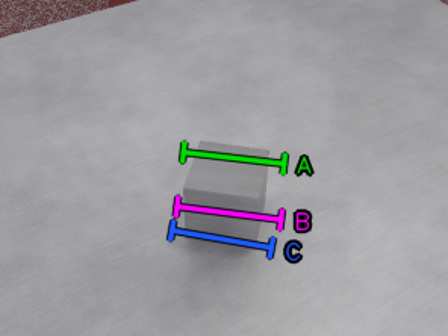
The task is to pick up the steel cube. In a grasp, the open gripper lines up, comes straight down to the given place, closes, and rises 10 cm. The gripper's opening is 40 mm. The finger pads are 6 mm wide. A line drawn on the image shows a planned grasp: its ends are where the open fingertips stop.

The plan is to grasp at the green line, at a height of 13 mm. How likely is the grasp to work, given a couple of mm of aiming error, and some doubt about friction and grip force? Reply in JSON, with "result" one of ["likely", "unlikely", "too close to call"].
{"result": "unlikely"}
